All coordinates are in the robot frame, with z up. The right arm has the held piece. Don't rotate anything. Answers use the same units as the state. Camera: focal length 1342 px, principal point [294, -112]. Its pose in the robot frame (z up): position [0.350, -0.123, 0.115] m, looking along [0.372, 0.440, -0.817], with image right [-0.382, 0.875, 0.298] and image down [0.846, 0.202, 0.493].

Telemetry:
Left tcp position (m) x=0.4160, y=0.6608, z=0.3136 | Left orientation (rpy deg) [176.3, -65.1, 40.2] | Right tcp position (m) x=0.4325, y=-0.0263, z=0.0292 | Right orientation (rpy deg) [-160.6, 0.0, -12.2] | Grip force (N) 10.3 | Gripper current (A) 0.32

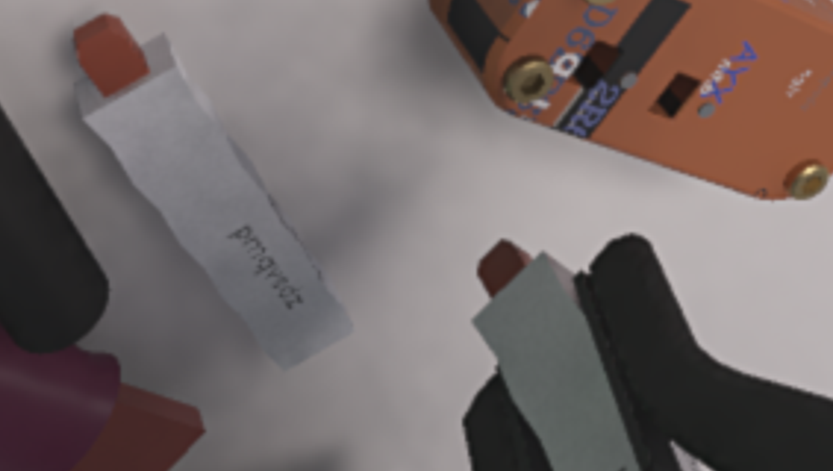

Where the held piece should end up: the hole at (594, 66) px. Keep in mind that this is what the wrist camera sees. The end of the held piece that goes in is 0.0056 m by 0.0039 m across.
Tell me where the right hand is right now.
x=0.4325, y=-0.0263, z=0.0292
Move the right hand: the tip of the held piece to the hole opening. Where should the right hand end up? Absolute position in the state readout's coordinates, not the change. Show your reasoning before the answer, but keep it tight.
Now at x=0.4325, y=-0.0263, z=0.0292
Move by x=-0.0265, y=-0.0012, z=-0.0004
x: 0.4325 - 0.0265 = 0.4060
y: -0.0263 - 0.0012 = -0.0275
z: 0.0292 - 0.0004 = 0.0288
Final answer: x=0.4060, y=-0.0275, z=0.0288
